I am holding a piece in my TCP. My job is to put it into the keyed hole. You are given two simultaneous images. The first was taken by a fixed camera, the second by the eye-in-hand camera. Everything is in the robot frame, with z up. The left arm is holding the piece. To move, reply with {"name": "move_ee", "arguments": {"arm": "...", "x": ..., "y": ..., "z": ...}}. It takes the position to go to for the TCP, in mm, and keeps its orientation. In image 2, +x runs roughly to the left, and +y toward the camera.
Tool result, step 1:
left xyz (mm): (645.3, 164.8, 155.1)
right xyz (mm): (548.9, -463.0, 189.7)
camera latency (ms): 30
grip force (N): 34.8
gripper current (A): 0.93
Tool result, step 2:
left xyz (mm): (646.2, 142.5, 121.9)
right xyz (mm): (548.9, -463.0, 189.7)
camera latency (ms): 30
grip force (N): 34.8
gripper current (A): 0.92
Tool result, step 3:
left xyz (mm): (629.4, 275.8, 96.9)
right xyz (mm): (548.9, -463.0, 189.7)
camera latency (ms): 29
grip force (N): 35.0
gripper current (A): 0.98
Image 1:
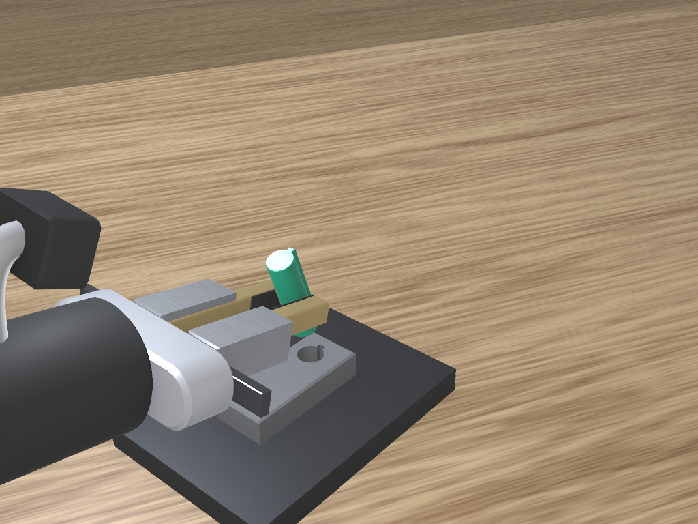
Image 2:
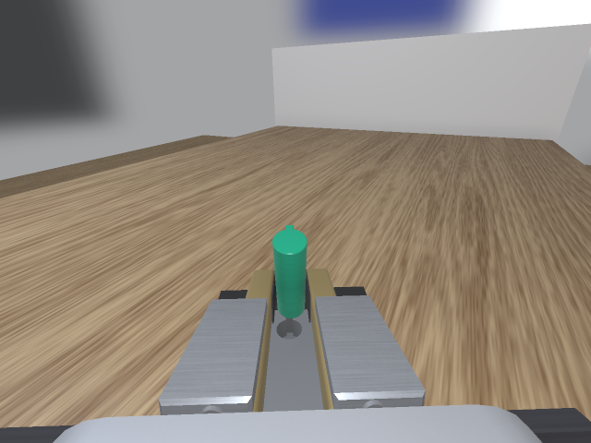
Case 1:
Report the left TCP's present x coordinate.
629.4
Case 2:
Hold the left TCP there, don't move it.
{"name": "move_ee", "arguments": {"arm": "left", "x": 629.4, "y": 275.8, "z": 96.9}}
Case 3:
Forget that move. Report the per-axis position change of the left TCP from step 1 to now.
(-15.9, 111.0, -58.2)
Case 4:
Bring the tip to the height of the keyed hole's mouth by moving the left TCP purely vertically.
{"name": "move_ee", "arguments": {"arm": "left", "x": 629.4, "y": 275.8, "z": 73.5}}
